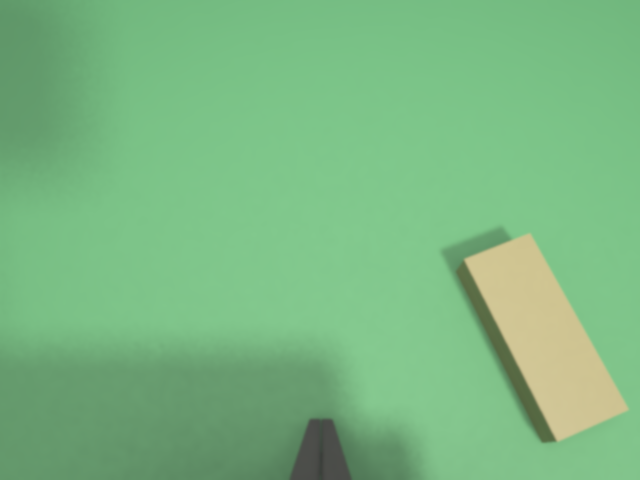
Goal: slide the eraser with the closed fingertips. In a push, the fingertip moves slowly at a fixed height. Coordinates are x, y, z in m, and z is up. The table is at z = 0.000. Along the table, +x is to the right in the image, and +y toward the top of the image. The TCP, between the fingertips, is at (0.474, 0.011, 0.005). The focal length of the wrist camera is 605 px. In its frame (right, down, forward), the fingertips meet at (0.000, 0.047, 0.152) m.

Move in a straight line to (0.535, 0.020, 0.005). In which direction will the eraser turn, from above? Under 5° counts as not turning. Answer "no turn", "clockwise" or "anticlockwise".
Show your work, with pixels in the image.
The push goes from (320, 426) to (558, 390).
In the image, it goes mostly right.
The center of mass is at (535, 335).
The push's line passes below the center of mass.
Pushing right, below the center of mass, turns it counterclockwise.
Answer: anticlockwise
